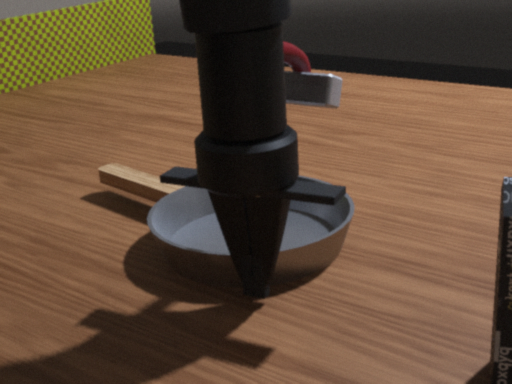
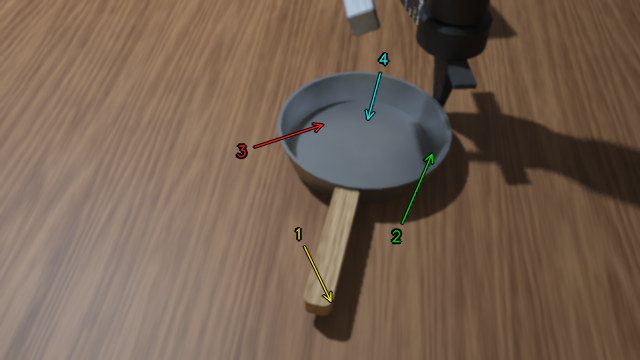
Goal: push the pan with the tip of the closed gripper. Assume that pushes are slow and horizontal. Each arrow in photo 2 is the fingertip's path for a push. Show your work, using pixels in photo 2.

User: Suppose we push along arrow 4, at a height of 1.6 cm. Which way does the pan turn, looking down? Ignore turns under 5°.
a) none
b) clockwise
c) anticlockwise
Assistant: Center of mass: (360, 147)
Path: (380, 73) to (368, 119)
The line of the push goes through the center of mass.
That leaves almost no lever to turn it.
Answer: a
